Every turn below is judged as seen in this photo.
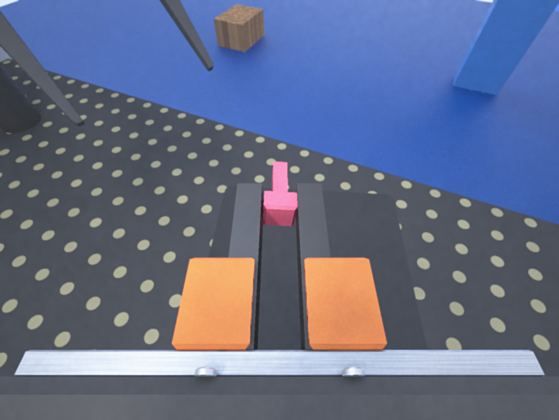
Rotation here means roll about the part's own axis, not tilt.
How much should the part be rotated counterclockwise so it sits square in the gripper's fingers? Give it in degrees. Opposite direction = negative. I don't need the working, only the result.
5
